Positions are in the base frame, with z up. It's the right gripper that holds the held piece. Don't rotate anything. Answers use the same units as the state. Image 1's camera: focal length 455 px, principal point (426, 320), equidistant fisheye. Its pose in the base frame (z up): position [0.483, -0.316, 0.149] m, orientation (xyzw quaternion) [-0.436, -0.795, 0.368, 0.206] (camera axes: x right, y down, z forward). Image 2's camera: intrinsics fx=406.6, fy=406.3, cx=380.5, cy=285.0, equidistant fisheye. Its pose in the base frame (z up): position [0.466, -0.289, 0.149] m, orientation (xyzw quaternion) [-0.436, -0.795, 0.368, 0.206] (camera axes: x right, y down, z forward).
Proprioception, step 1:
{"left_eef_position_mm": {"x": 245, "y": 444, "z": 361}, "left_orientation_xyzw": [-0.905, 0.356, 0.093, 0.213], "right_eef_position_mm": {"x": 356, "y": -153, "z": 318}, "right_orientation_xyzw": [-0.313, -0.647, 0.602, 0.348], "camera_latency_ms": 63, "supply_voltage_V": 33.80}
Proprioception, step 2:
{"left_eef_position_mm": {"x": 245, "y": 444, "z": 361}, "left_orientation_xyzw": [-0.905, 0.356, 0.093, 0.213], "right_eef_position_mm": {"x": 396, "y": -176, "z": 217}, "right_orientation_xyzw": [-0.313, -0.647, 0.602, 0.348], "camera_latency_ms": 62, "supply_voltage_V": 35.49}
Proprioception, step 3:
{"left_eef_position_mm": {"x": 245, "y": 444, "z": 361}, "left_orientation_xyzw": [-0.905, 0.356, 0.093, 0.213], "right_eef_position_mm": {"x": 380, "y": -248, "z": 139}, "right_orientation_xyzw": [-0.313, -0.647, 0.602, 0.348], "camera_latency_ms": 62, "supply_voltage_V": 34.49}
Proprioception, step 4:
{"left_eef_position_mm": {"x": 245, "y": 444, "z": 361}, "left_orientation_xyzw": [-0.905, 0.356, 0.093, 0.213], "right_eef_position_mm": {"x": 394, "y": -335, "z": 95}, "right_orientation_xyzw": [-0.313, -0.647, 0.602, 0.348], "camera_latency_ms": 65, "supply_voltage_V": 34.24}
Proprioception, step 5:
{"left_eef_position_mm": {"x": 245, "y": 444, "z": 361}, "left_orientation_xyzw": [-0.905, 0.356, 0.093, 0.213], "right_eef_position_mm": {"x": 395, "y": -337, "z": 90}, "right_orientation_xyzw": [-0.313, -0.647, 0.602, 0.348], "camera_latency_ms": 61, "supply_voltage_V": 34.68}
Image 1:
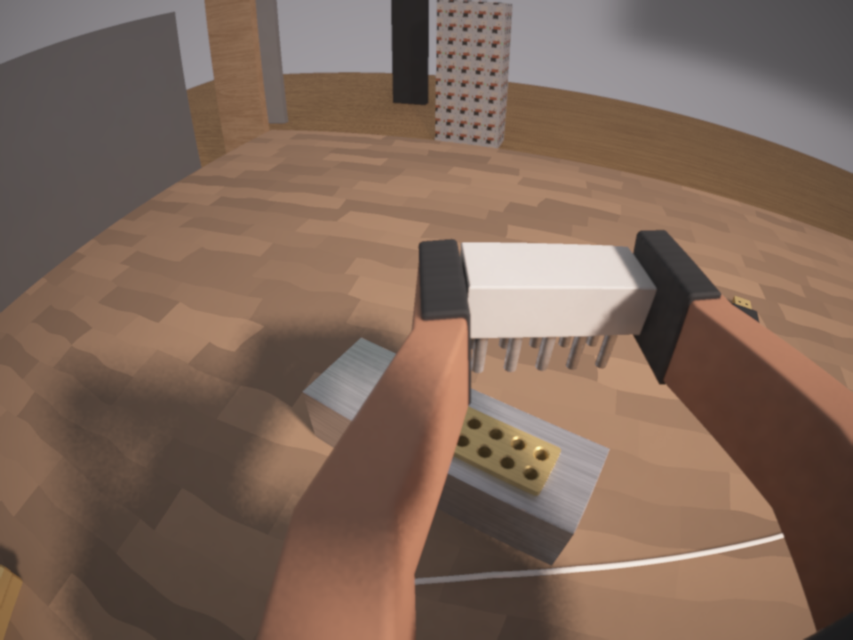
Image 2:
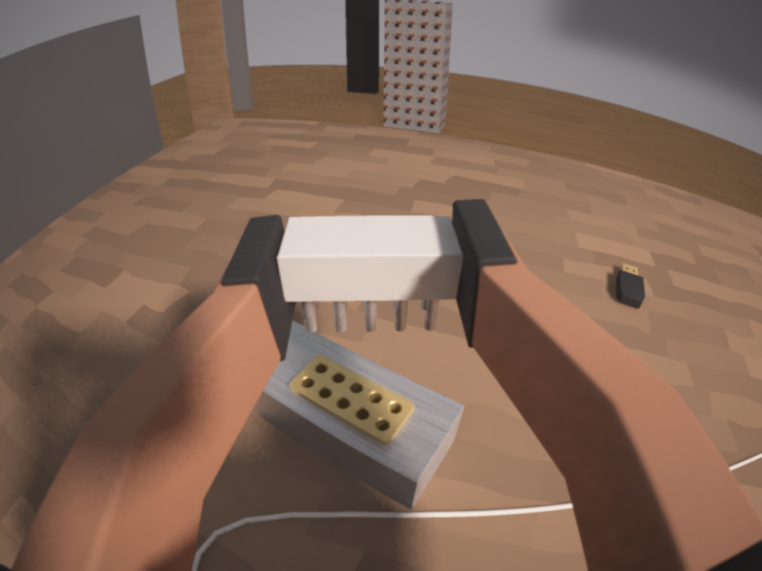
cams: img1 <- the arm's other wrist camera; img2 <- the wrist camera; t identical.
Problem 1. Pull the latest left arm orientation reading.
[-0.905, 0.356, 0.093, 0.213]
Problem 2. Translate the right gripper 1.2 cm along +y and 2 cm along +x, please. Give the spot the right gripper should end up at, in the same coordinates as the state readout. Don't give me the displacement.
{"x": 415, "y": -325, "z": 90}
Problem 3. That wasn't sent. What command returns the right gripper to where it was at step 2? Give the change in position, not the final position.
{"x": 1, "y": 161, "z": 127}
